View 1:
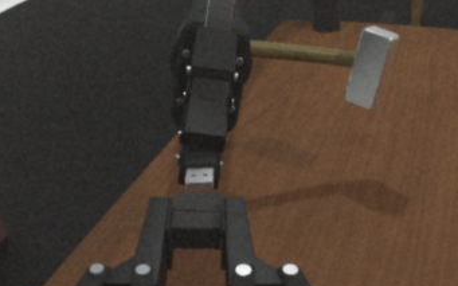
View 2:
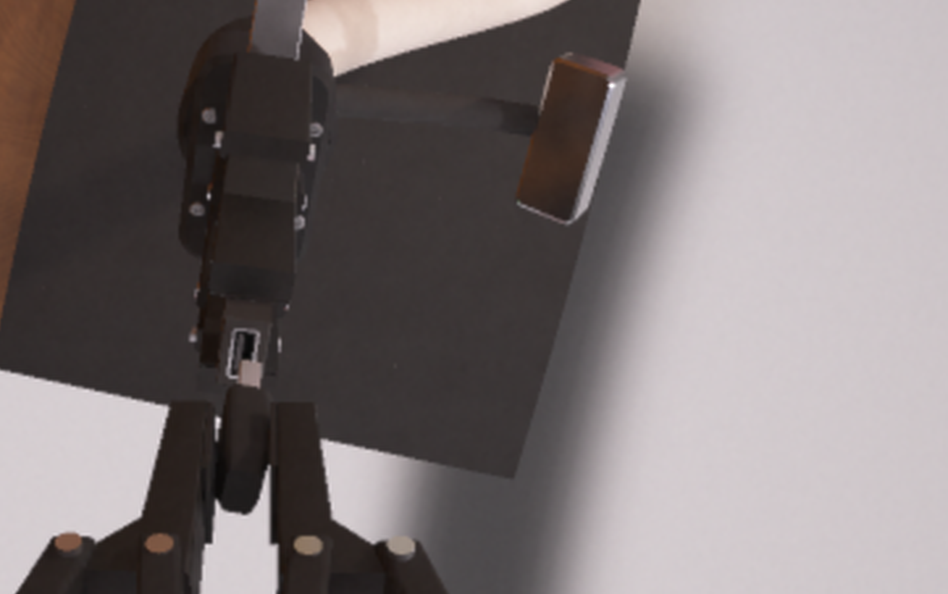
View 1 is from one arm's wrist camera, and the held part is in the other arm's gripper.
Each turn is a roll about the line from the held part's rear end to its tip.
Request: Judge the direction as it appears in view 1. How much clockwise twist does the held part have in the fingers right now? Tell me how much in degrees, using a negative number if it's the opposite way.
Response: -12

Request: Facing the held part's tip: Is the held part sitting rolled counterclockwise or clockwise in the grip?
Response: counterclockwise

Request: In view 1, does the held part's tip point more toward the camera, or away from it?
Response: toward

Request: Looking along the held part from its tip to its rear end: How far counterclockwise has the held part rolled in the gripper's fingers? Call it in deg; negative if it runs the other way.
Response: 12
